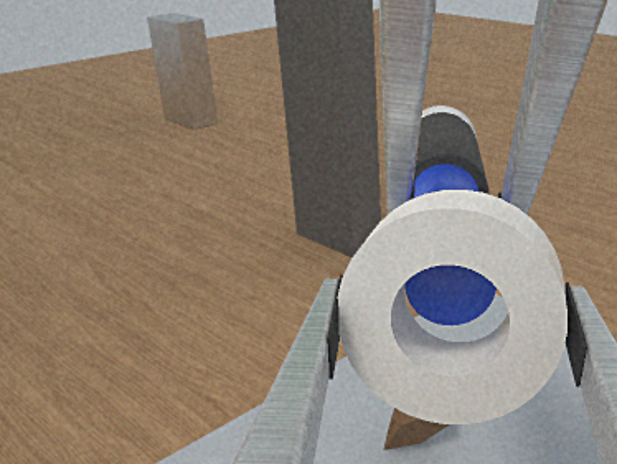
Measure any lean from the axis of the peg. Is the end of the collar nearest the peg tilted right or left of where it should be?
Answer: right
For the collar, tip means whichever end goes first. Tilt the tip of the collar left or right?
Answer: Left
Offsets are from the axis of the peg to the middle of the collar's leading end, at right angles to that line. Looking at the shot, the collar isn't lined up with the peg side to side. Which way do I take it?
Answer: Left
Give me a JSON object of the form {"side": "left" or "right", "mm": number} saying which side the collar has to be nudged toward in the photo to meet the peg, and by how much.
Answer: {"side": "left", "mm": 1.5}
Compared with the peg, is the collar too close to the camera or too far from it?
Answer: Too close
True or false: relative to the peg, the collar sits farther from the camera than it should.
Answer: False
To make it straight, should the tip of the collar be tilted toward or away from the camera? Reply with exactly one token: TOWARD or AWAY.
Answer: TOWARD
